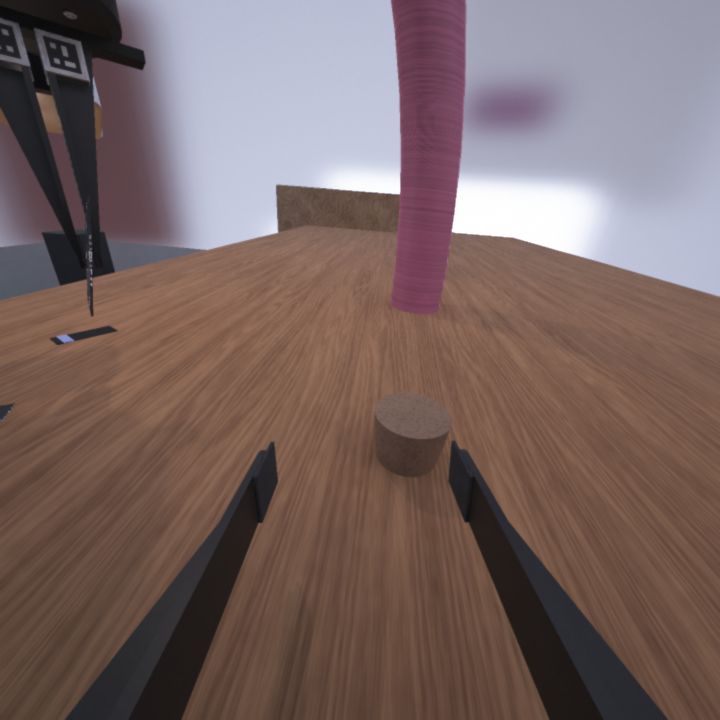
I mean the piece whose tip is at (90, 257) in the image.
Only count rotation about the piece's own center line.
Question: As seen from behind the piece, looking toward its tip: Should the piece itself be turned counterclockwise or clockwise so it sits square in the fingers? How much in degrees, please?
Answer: 12° clockwise

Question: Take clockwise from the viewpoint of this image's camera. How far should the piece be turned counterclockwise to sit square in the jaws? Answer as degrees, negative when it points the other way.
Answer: 12
